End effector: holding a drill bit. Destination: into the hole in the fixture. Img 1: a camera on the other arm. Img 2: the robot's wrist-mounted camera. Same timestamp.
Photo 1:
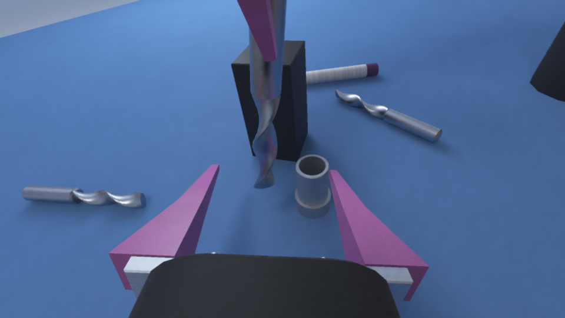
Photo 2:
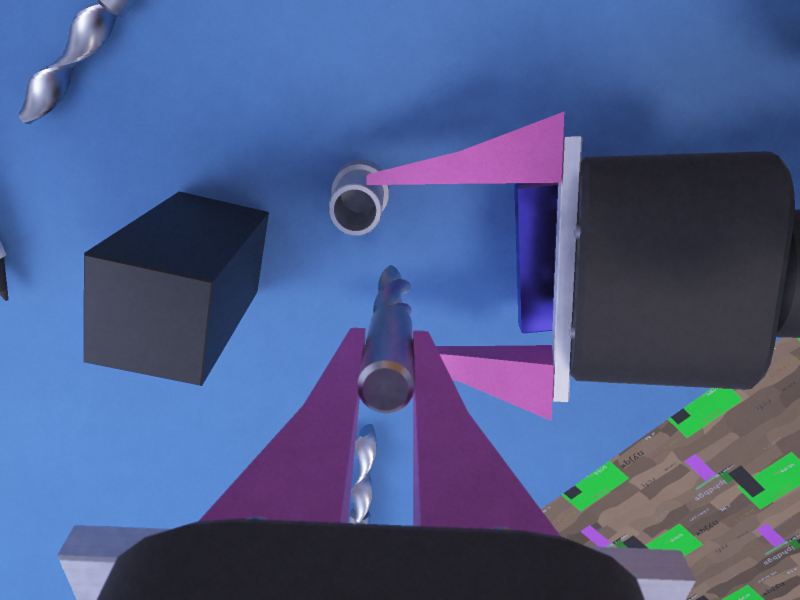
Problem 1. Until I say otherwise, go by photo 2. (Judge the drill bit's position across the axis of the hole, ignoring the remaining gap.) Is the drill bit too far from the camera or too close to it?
Too far from the camera, by 25 mm.
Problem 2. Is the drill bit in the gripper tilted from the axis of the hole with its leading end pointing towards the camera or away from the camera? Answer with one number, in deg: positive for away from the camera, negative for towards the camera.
8.7
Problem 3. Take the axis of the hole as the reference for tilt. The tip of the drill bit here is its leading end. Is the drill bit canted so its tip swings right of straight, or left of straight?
Right
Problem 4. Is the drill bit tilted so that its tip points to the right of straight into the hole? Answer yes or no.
yes
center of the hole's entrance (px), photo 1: (312, 165)
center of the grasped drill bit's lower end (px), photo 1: (264, 184)
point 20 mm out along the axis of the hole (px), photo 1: (311, 140)
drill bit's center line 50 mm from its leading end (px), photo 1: (265, 111)
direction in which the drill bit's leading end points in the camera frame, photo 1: [-0.05, 0.72, 0.69]
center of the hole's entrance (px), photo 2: (355, 210)
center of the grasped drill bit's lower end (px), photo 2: (395, 279)
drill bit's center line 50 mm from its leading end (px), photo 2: (391, 315)
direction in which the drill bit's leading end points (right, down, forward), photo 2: [0.02, -0.27, 0.96]
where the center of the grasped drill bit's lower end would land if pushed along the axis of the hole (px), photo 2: (395, 278)
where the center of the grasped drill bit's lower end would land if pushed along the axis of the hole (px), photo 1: (264, 185)
